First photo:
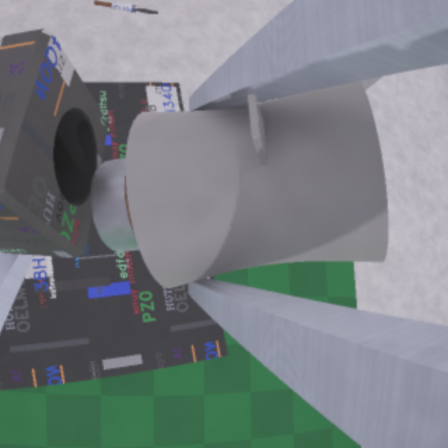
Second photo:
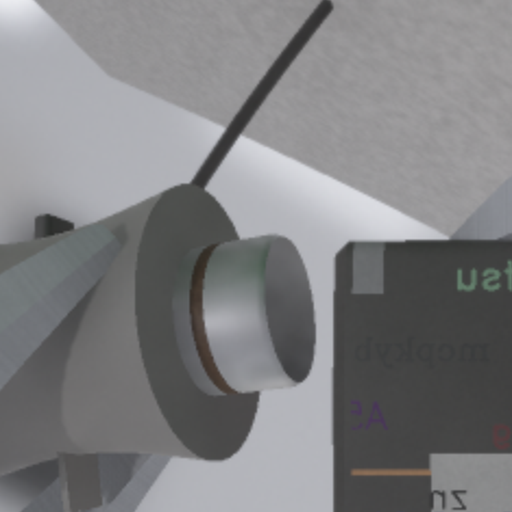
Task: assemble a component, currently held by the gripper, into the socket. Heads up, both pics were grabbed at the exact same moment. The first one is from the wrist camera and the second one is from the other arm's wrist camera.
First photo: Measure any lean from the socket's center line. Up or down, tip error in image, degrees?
Down 8°
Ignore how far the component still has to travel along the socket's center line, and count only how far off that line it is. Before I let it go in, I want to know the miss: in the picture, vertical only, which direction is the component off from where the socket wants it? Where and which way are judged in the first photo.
Down
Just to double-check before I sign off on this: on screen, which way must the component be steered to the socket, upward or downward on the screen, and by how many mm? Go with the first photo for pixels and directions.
Upward, 17.1 mm
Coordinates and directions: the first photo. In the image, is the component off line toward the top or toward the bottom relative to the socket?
Toward the bottom
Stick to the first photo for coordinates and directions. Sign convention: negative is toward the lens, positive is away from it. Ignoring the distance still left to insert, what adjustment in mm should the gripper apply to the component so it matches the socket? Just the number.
-3.7
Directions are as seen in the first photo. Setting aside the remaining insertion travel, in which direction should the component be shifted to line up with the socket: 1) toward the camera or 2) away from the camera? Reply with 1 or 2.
1
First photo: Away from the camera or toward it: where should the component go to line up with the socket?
Toward it
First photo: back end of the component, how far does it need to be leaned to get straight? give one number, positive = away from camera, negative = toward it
+2°
